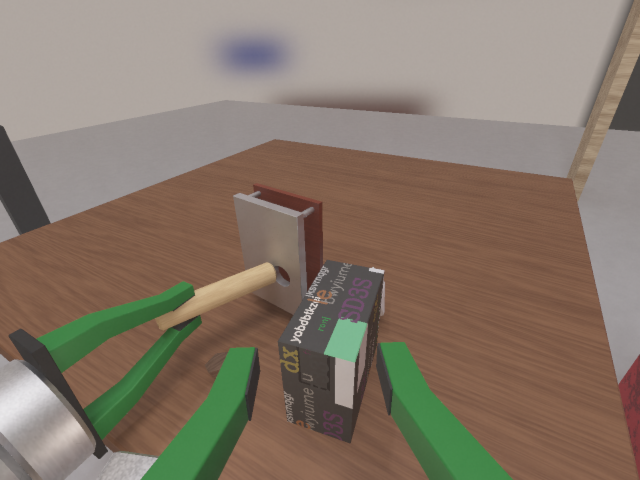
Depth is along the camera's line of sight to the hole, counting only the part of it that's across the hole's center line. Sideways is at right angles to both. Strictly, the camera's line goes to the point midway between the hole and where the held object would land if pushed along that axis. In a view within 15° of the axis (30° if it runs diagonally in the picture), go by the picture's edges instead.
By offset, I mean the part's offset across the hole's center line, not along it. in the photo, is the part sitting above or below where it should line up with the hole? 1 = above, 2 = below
1

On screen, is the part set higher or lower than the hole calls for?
higher

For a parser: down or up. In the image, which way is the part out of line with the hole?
up

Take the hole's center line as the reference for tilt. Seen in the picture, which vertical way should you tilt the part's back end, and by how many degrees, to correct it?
Down, 12°

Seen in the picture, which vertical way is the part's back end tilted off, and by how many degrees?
Up, 12°

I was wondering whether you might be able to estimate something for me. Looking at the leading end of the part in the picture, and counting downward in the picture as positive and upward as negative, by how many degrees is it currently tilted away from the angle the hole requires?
+12°

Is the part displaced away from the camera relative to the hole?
Yes

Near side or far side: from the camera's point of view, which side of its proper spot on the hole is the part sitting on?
Far side

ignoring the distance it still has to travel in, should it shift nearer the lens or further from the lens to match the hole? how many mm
nearer the lens, 3.6 mm

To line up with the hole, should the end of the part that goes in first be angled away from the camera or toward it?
away

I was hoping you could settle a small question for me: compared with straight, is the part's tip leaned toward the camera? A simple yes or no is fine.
Yes
